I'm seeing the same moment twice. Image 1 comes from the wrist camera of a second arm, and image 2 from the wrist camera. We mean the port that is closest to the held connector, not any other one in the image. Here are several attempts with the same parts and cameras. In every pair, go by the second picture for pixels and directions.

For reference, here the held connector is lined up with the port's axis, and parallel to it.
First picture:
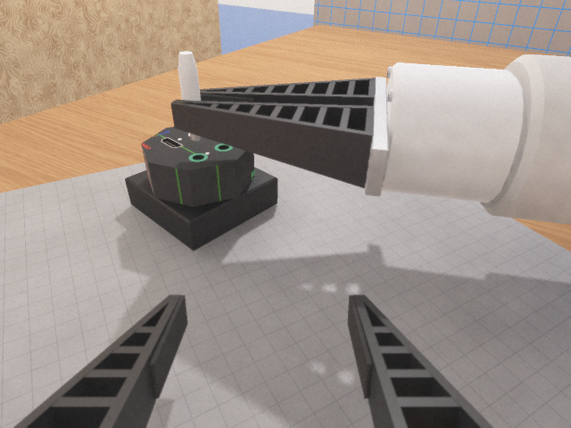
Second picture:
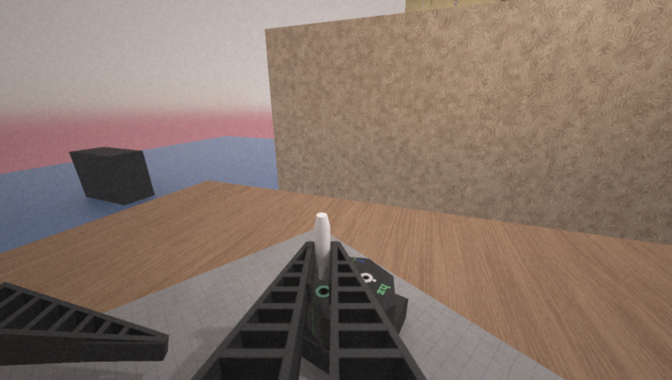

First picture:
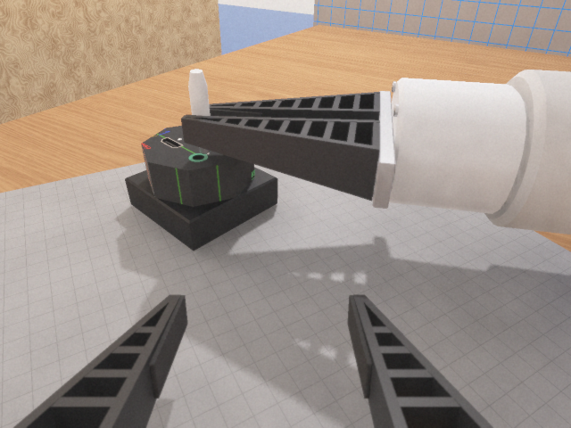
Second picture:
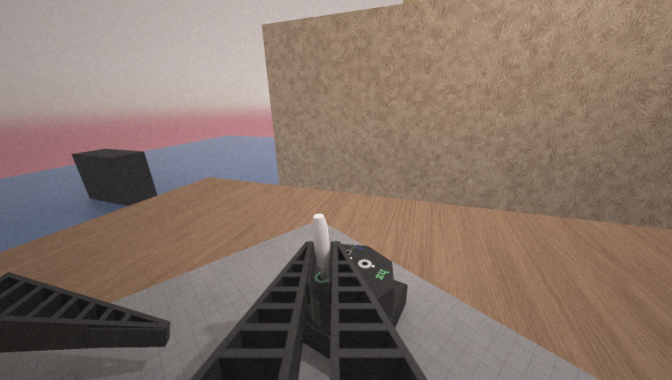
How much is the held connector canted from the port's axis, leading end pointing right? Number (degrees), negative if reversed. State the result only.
3
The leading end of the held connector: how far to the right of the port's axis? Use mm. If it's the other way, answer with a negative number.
1.7
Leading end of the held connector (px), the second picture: (325, 277)
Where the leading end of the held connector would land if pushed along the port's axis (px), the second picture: (325, 280)
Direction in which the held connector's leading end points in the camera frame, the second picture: [0.07, 0.93, 0.37]

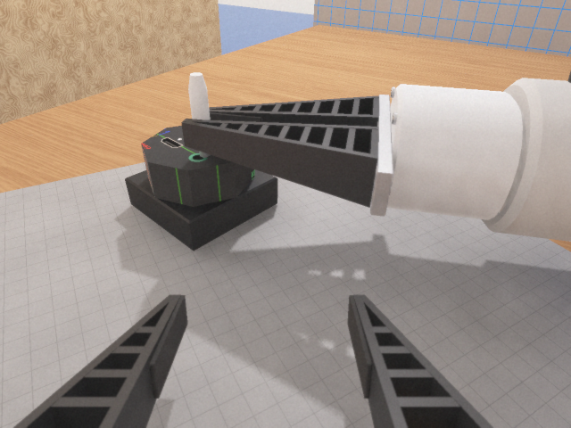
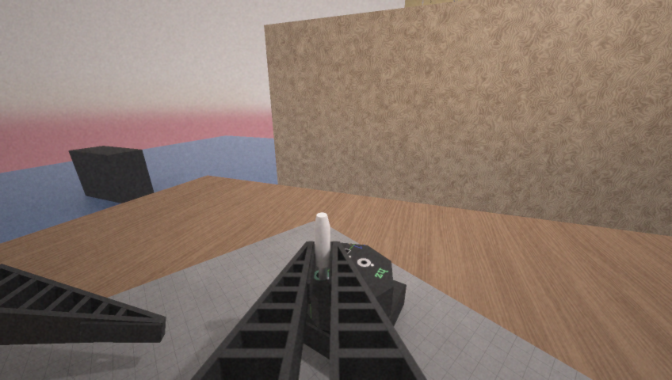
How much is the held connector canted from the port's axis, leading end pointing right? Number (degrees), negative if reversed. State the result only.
0
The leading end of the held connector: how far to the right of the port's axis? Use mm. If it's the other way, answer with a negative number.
1.2
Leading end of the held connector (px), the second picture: (323, 278)
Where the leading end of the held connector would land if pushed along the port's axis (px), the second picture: (323, 278)
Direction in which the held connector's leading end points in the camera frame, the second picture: [0.00, 0.94, 0.35]

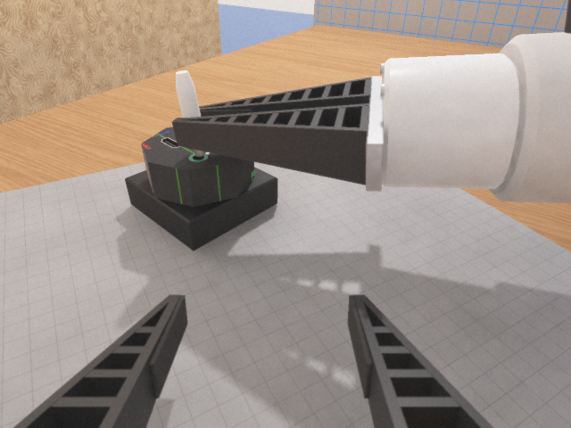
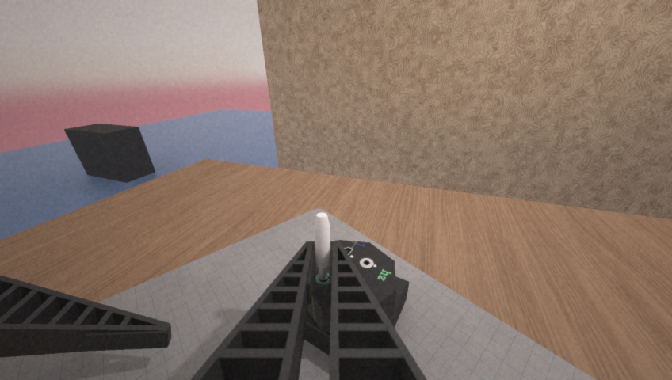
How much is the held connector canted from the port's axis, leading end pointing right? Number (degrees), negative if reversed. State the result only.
-2
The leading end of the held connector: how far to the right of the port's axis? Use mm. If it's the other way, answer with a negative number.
-0.2
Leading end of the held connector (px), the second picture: (323, 278)
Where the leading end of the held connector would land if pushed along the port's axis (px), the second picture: (323, 279)
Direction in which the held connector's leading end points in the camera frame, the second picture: [0.00, 0.94, 0.35]

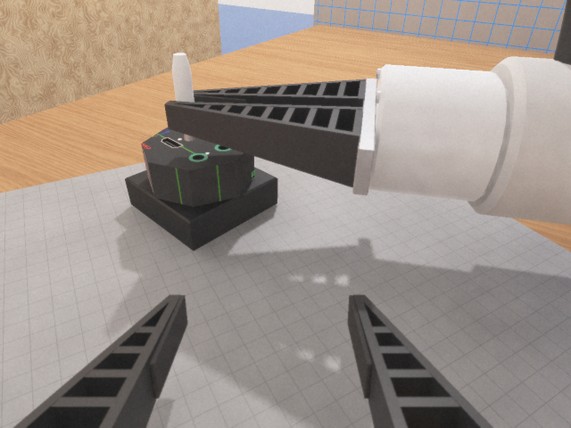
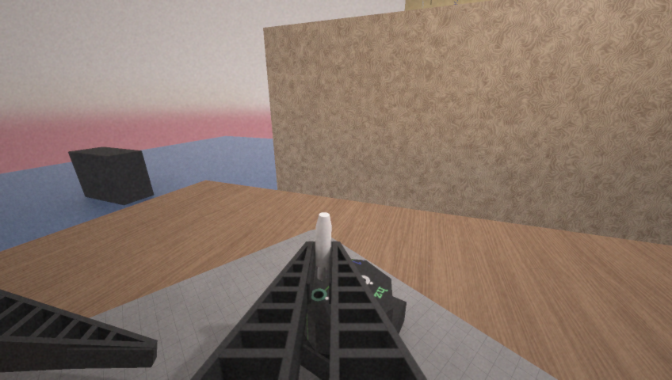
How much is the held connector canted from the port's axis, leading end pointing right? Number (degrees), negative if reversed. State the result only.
-3
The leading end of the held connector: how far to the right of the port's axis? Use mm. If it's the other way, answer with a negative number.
2.1
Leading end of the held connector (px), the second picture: (321, 278)
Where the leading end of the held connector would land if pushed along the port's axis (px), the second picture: (322, 289)
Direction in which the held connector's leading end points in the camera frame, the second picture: [-0.05, 0.94, 0.33]

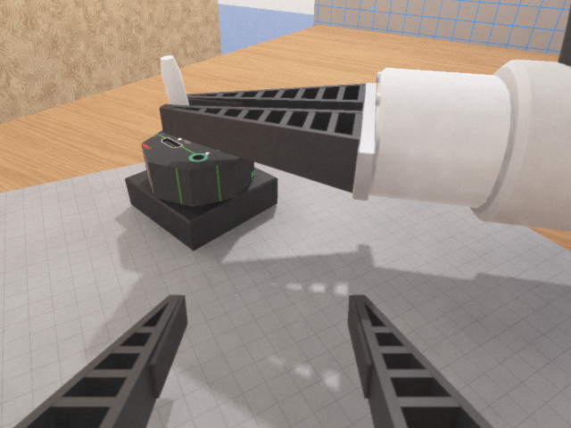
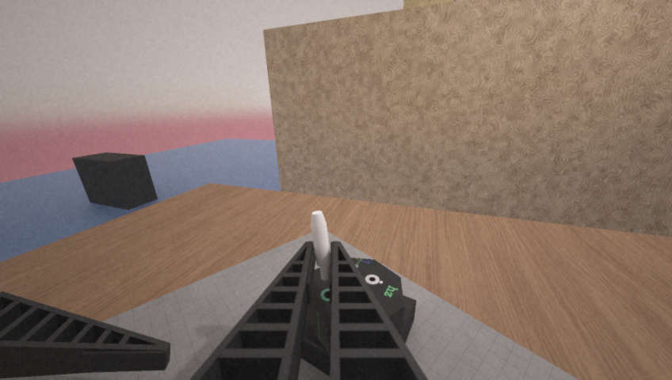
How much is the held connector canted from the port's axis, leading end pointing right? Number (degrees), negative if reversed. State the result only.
5
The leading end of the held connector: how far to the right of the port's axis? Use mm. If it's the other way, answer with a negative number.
-1.3
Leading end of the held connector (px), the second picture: (326, 278)
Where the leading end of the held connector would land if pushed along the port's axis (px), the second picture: (326, 290)
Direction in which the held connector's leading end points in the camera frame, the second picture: [0.11, 0.96, 0.26]
